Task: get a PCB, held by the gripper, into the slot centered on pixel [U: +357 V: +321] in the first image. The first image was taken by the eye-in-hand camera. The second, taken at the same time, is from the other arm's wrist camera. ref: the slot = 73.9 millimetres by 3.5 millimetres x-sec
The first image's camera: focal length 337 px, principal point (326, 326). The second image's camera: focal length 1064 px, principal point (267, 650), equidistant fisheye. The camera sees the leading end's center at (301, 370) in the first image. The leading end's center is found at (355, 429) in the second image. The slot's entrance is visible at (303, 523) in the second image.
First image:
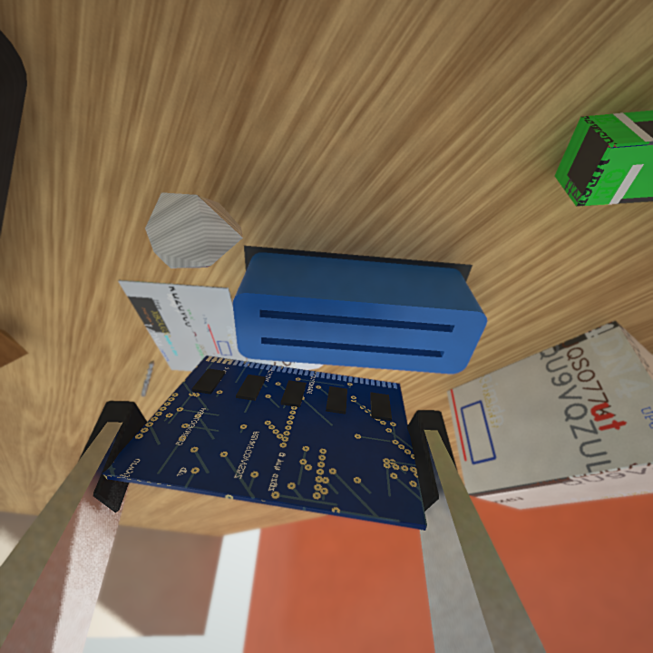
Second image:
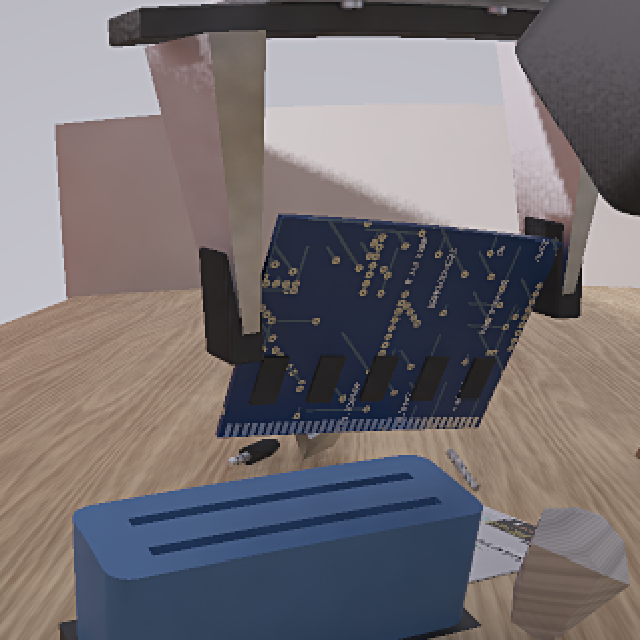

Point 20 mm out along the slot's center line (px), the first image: (360, 357)
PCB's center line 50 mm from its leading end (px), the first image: (267, 481)
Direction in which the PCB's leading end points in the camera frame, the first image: [0.09, -0.40, 0.91]
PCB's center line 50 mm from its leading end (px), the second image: (424, 248)
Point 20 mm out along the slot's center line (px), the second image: (311, 444)
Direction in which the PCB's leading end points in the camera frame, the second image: [-0.25, 0.65, 0.72]
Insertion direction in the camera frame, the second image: [-0.07, 0.80, 0.60]
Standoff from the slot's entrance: 14.8 mm
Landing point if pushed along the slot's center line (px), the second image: (349, 484)
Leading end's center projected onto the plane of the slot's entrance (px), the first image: (304, 344)
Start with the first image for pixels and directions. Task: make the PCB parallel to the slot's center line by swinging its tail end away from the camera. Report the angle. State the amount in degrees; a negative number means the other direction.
14
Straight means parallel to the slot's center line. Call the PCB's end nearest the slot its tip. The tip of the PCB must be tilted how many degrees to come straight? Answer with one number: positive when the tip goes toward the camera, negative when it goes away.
+14°
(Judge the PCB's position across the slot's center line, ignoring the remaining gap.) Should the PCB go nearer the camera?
Yes
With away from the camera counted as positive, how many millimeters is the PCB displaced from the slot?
12.4 mm
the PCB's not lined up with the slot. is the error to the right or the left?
to the left
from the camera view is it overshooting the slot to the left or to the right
to the left
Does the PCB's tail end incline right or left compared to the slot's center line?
Left
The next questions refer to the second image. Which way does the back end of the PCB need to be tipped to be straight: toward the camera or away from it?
The back end needs to be tipped away from the camera.
